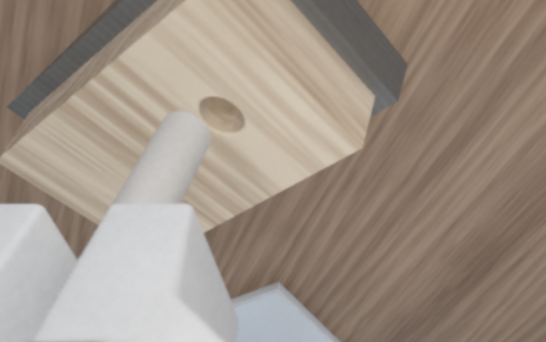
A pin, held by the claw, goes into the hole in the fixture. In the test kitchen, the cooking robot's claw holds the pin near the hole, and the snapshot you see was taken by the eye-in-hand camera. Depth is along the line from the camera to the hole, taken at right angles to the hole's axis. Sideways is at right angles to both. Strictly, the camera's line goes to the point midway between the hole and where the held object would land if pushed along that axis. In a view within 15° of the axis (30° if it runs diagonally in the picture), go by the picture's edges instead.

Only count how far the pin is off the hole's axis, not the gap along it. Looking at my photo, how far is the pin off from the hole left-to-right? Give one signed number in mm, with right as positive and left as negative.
-3.0 mm
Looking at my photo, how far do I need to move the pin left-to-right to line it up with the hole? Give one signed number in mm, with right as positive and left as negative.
+3.0 mm
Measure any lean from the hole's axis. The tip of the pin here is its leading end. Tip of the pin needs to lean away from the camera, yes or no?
No
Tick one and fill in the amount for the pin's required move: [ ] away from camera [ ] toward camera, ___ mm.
Away from camera, 3.1 mm
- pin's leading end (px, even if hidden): (188,130)
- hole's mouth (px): (221,116)
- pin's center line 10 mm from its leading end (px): (164,173)
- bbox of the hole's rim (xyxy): [198, 98, 243, 134]
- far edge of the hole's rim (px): (214,130)
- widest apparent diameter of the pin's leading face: 41 px
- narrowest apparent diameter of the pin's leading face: 28 px
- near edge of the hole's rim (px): (228,102)
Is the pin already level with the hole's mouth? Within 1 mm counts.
no
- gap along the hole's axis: 8.3 mm
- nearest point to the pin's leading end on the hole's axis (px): (204,155)
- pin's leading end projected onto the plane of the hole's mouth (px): (206,90)
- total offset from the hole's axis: 4.3 mm
